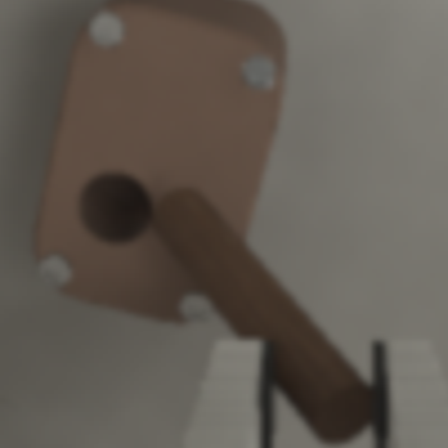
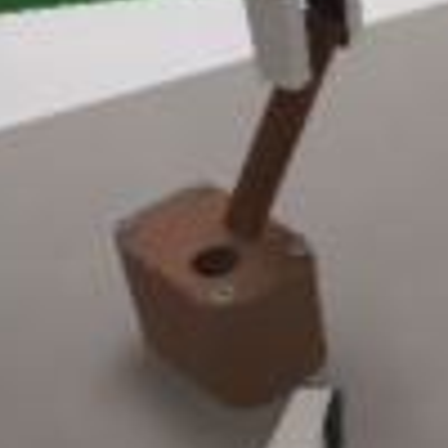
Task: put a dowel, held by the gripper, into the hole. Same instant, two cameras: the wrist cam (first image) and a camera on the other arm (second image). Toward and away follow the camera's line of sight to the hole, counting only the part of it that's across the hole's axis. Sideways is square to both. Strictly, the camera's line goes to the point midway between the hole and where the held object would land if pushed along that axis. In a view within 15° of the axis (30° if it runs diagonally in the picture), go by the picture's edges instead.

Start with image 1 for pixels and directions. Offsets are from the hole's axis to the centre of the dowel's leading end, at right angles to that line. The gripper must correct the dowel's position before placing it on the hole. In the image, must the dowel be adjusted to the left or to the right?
To the left
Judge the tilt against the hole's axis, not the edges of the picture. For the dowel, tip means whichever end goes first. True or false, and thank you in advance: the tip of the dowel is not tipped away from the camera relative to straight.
True
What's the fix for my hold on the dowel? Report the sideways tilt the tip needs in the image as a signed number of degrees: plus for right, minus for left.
32°
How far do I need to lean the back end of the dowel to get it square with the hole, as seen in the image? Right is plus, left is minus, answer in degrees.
-32°
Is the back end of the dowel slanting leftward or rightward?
It slants rightward.
